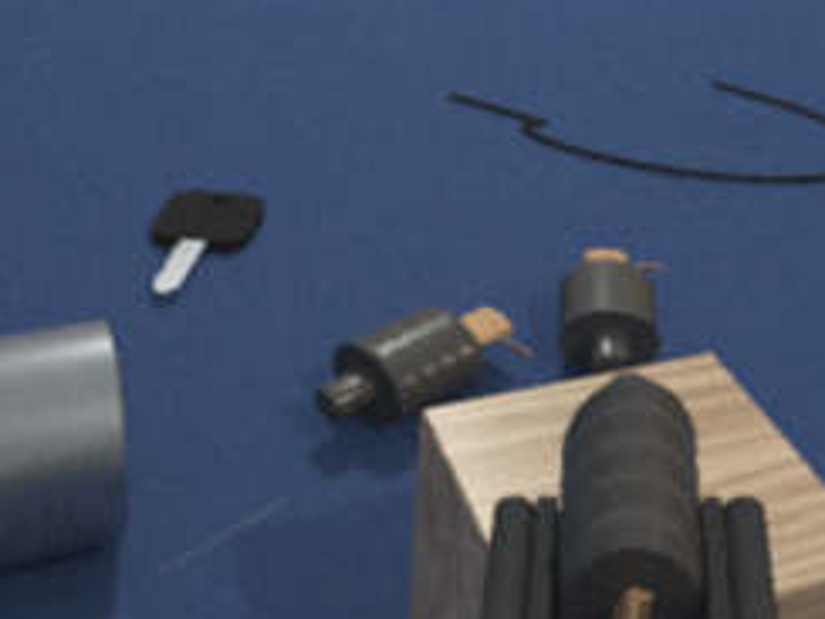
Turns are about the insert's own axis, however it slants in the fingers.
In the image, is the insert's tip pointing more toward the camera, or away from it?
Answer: away

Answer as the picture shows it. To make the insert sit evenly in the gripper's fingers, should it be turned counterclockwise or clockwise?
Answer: counterclockwise

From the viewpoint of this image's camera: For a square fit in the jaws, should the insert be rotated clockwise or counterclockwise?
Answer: counterclockwise

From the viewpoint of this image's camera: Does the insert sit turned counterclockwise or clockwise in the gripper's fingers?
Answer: clockwise

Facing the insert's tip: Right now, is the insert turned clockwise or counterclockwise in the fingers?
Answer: counterclockwise
